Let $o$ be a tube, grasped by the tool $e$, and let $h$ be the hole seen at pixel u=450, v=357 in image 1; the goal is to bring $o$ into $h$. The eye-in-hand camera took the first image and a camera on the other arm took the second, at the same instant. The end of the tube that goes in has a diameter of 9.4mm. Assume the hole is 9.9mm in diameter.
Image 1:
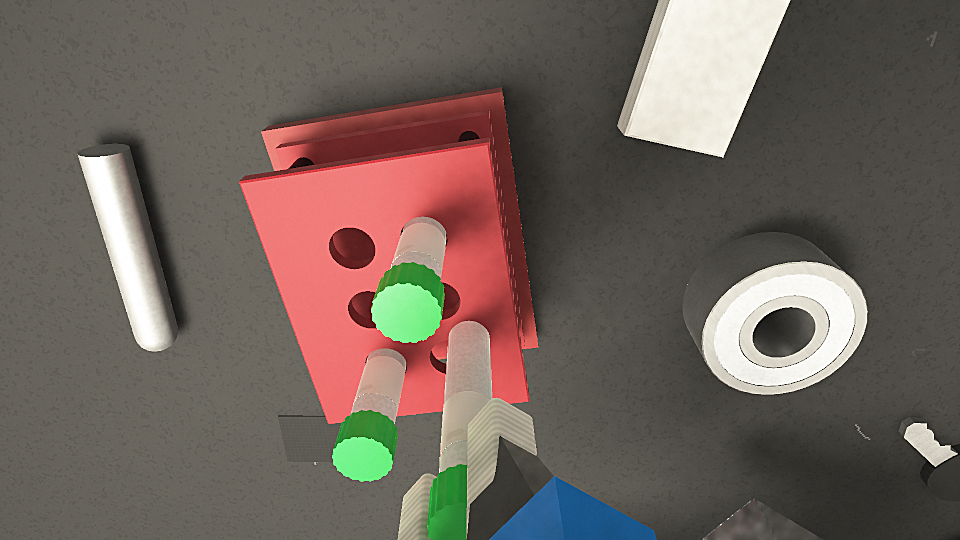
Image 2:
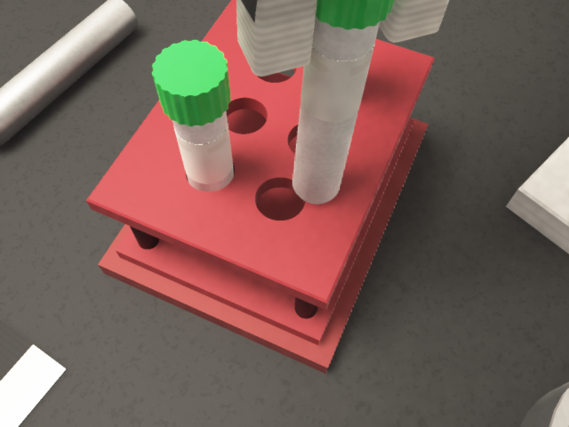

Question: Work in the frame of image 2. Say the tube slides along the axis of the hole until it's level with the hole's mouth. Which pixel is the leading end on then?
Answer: [315, 186]

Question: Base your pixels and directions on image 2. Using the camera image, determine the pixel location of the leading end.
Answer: [315, 185]

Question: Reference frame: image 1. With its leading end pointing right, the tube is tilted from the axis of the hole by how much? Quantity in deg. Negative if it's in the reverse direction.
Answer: -1.3

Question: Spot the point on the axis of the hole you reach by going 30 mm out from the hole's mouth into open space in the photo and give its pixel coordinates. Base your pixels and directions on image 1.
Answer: [441, 455]

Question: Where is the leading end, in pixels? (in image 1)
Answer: [469, 336]

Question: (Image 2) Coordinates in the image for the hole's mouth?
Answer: [280, 198]

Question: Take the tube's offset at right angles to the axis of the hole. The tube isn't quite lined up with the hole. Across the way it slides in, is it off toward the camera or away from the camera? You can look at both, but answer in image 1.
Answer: toward

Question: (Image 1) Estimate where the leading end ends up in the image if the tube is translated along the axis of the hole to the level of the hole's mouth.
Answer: [469, 335]

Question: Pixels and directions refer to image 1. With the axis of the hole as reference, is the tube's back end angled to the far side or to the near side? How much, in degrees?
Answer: near side, 1.9°

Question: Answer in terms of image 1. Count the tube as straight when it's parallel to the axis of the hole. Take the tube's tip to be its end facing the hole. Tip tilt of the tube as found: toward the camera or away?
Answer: As found, the tip is tilted 1.9° away from the camera.

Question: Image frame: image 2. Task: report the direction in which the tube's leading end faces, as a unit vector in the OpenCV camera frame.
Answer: [-0.04, 0.50, 0.87]

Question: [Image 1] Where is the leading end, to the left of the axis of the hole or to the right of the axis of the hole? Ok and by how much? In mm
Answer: right, 3.8 mm

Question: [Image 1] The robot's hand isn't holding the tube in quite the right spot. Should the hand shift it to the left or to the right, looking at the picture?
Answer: It should shift it to the left.

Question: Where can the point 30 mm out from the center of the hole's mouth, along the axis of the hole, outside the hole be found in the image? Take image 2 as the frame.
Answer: [280, 95]

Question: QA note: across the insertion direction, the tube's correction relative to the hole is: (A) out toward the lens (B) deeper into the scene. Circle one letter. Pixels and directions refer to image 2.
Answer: A
